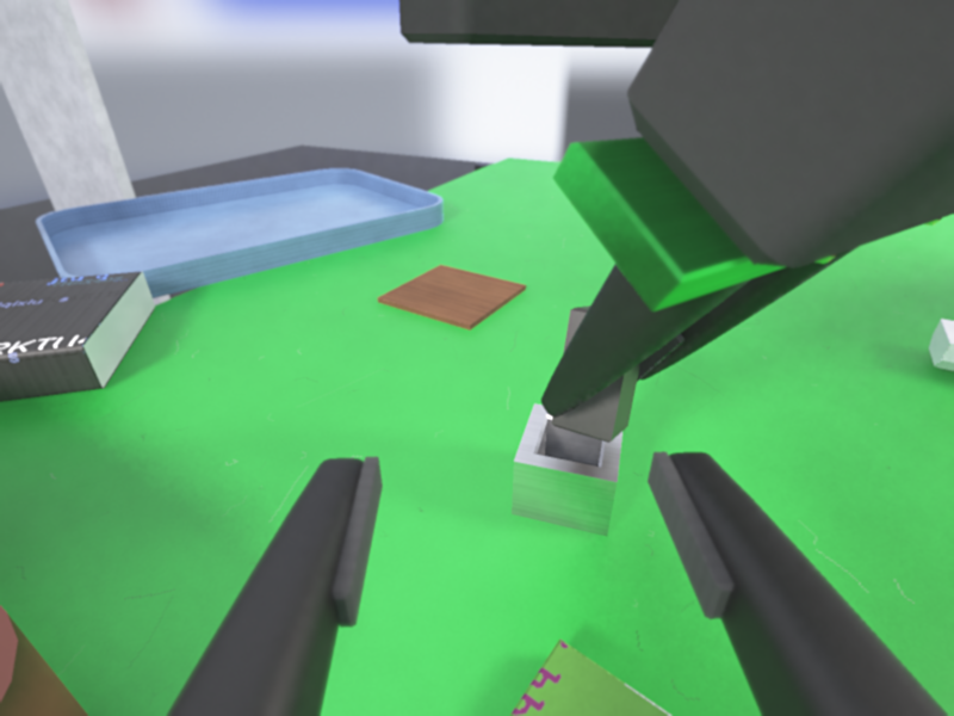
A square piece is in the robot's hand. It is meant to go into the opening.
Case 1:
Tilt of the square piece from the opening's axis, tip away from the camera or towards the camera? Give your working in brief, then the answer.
If it were straight, the square piece would be seen about 52° from end-on
It's seen about 72° from end-on
Its upper end leans 72 - 52 = 20° away from the camera, so its tip points towards the camera
Final answer: towards
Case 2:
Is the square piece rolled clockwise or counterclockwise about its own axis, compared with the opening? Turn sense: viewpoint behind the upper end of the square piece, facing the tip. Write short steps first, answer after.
Across its tip, its midline runs from [564, 420] to [616, 435]
Matched to the opening, that would run from [563, 422] to [617, 433]
So it's rolled about 15° clockwise
Final answer: clockwise
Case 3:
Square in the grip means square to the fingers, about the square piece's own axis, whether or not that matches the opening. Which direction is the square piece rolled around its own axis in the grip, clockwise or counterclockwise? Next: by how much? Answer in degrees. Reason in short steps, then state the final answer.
Across its tip, its midline runs from [564, 420] to [616, 435]
Square in the fingers, that would run from [571, 418] to [610, 437]
So it's rolled about 25° counterclockwise
Final answer: 25° counterclockwise
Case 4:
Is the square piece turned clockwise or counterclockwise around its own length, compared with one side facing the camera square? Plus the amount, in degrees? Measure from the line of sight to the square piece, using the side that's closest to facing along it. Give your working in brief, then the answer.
Across its tip, its midline runs from [564, 420] to [616, 435]
Square to the camera, that would run from [563, 422] to [617, 433]
So it's rolled about 16° clockwise
Final answer: 16° clockwise
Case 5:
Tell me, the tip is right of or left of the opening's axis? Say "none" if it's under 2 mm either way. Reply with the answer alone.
right
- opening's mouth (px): [571, 439]
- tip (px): [590, 427]
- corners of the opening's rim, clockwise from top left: [547, 416], [604, 426], [598, 464], [536, 452]
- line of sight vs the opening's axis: 51°
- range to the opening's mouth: 14.1 cm
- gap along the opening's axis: 5.2 mm
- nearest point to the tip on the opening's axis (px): [573, 423]
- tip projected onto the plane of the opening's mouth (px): [587, 443]
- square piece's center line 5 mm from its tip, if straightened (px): [592, 412]
